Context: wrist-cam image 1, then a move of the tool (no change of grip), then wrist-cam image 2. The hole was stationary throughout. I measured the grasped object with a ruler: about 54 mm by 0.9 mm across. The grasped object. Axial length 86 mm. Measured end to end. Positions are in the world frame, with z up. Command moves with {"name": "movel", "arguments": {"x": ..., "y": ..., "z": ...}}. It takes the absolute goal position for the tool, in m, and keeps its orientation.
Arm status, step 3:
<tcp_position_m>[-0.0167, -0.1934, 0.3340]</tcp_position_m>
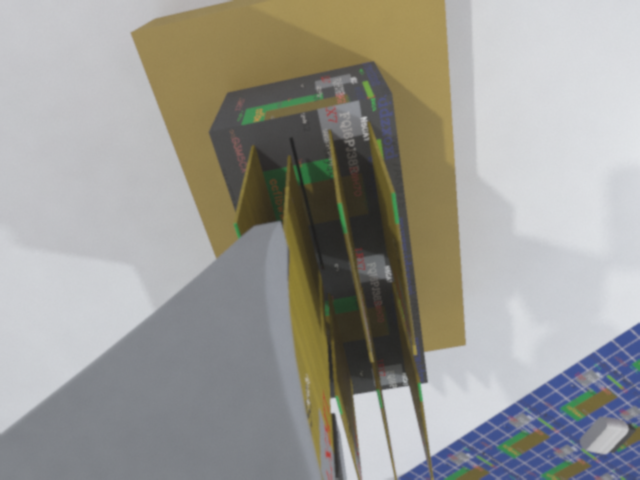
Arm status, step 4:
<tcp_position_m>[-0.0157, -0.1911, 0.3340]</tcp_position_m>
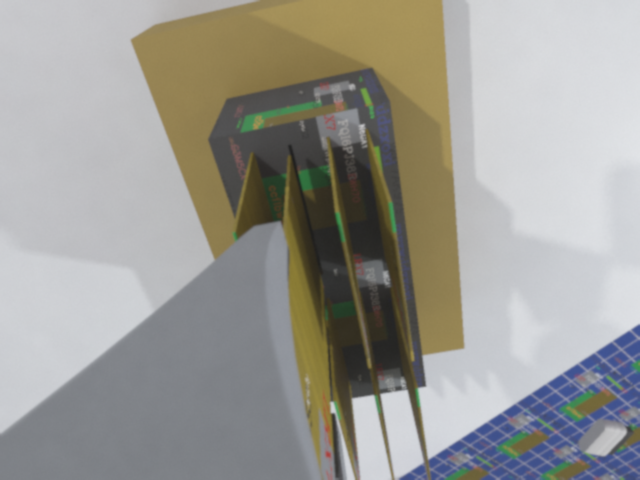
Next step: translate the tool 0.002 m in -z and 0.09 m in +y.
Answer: {"name": "movel", "arguments": {"x": -0.0157, "y": -0.1011, "z": 0.3320}}
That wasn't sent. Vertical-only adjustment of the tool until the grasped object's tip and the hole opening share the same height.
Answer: {"name": "movel", "arguments": {"x": -0.0157, "y": -0.1911, "z": 0.3252}}
